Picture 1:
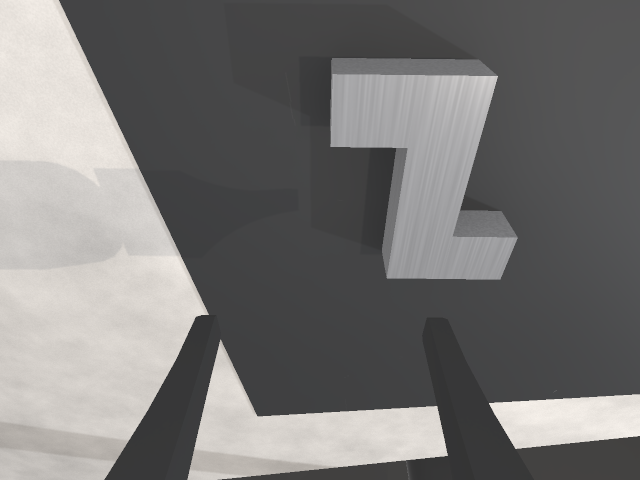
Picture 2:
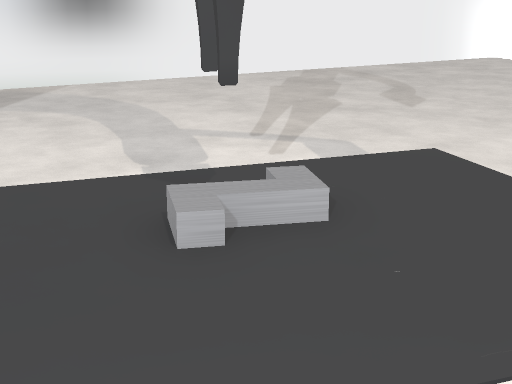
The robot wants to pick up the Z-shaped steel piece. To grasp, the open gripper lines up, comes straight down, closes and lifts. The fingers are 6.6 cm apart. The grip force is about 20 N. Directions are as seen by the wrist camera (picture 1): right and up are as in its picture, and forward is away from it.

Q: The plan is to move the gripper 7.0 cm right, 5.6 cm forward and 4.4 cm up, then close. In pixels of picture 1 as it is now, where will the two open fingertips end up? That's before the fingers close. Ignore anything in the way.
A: (399, 203) and (542, 204)

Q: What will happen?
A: A finger hits the Z-shaped steel piece on the way in.
